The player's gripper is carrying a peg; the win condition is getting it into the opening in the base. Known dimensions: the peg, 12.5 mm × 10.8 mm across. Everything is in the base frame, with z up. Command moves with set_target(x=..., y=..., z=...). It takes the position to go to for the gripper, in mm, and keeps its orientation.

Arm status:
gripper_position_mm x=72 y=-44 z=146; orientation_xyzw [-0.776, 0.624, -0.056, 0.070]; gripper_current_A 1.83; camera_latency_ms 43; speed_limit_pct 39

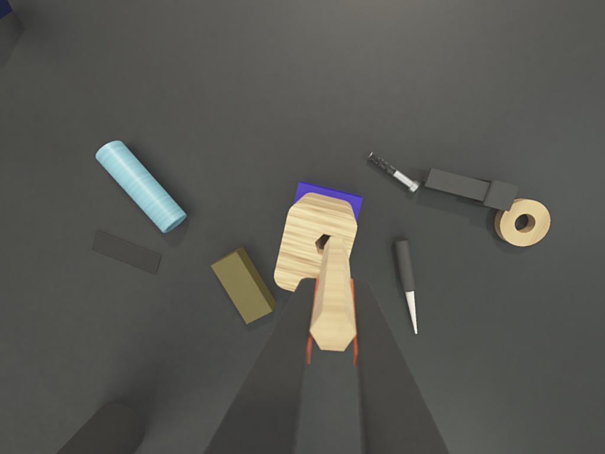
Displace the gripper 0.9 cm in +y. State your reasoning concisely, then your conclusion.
Now at x=72 y=-44 z=146
Move by x=0 y=9 z=0
x: 72 + 0 = 72
y: -44 + 9 = -35
z: 146 + 0 = 146
So: set_target(x=72, y=-35, z=146)
